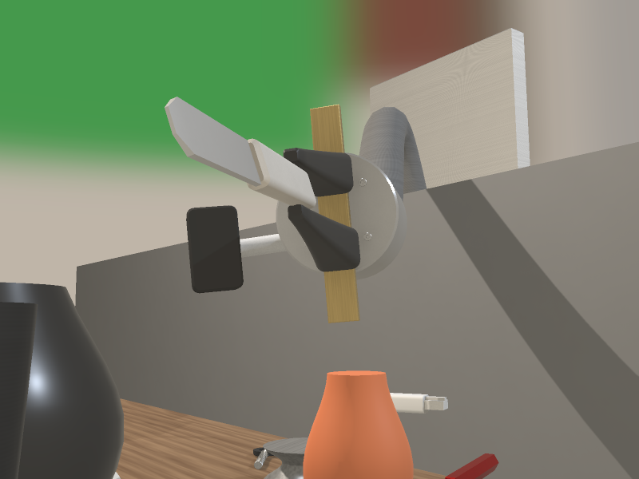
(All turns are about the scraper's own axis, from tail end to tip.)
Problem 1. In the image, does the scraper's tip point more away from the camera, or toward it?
toward
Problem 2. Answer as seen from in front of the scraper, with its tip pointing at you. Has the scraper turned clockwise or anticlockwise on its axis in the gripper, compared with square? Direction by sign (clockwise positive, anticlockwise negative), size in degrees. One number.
-13
